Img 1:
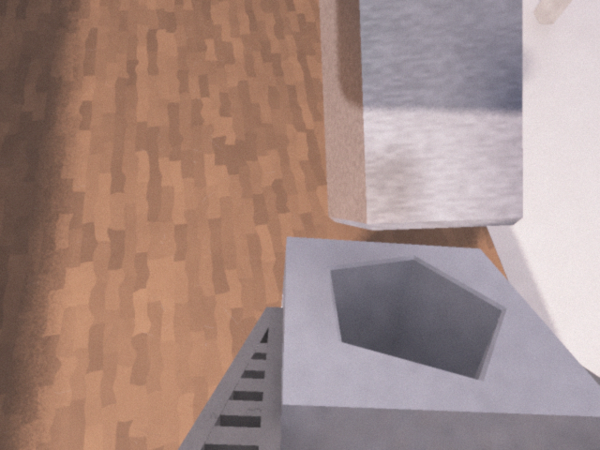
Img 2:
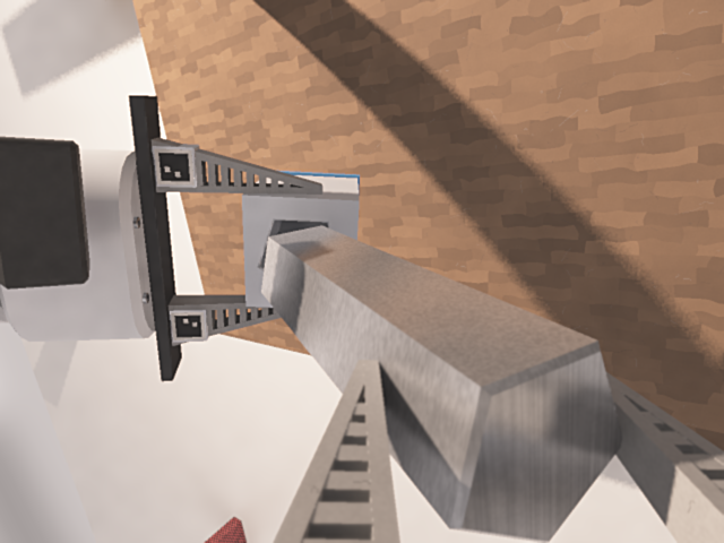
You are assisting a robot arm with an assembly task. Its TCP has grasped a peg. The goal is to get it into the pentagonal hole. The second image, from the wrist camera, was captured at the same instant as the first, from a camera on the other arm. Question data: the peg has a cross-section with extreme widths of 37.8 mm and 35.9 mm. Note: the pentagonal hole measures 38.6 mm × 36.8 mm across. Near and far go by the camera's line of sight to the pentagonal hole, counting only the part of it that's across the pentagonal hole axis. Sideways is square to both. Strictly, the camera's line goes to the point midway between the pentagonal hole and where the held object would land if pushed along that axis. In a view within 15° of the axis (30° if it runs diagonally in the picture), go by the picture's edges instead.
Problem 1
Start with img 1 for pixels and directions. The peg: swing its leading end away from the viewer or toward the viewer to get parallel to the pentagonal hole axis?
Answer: Away
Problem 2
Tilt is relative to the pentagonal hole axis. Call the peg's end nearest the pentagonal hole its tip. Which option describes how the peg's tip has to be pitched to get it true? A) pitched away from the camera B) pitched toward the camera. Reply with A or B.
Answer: A
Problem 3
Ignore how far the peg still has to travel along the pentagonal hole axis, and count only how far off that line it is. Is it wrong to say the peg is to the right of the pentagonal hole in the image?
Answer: Yes
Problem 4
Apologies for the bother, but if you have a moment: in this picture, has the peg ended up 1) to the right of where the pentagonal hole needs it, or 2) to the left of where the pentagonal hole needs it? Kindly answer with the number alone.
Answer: 2
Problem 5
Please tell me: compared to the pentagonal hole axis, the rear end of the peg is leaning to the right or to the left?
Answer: Left
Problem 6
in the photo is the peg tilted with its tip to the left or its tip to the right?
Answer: right
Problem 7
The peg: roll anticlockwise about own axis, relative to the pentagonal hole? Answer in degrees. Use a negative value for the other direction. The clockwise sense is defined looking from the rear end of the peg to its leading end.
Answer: 10
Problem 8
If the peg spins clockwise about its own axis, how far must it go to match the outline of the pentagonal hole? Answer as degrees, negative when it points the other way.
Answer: 10
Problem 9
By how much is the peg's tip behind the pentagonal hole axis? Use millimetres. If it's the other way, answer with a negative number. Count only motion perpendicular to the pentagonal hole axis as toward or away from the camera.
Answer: 2
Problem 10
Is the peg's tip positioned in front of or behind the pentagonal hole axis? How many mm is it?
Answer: 2 mm behind
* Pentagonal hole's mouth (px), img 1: (411, 302)
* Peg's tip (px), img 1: (422, 220)
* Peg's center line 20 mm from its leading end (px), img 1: (420, 117)
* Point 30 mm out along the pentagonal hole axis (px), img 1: (447, 169)
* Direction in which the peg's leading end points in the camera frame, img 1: [0.05, 1.00, 0.08]
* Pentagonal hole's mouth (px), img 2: (300, 255)
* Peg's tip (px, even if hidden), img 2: (301, 267)
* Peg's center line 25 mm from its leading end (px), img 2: (320, 281)
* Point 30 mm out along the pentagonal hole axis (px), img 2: (292, 279)
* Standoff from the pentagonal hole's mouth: 19 mm
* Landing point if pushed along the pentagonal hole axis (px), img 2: (305, 253)
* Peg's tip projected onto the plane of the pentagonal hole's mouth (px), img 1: (403, 296)
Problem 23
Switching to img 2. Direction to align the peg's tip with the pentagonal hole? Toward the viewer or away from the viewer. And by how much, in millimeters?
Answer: 2 mm away
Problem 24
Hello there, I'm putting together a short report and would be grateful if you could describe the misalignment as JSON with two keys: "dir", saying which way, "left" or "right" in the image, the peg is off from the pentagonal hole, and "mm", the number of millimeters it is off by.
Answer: {"dir": "right", "mm": 2}
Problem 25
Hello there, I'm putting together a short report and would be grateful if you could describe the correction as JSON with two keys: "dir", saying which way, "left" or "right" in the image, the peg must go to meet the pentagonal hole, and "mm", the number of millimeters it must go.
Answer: {"dir": "left", "mm": 2}
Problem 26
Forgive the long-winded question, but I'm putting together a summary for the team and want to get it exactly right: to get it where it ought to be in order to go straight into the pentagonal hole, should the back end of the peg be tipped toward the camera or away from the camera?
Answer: Away
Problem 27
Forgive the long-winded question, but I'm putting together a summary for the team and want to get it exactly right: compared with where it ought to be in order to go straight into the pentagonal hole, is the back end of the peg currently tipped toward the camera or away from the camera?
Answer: Toward
